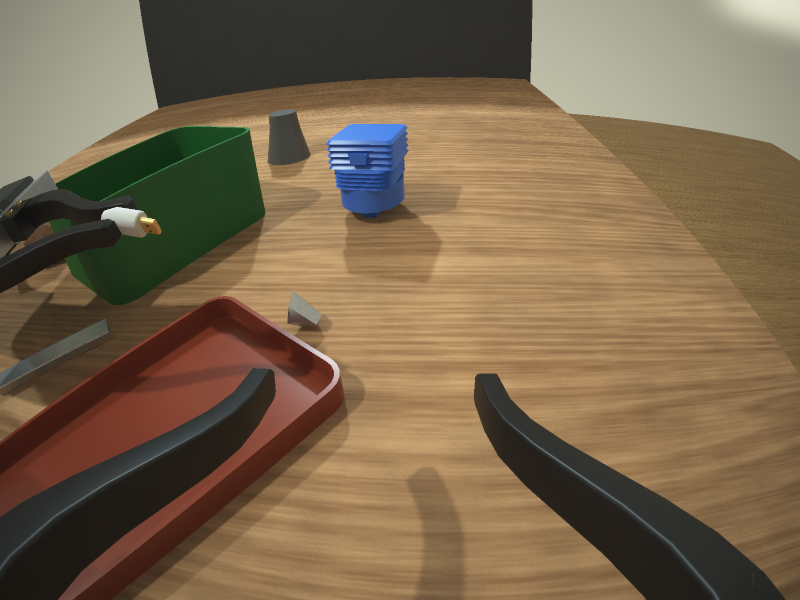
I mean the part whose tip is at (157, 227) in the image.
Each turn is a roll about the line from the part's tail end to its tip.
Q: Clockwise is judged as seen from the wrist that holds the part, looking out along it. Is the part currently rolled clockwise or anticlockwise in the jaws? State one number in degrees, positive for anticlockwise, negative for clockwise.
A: -16
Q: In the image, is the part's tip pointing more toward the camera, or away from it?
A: toward
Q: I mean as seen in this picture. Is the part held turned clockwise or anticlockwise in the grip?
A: anticlockwise
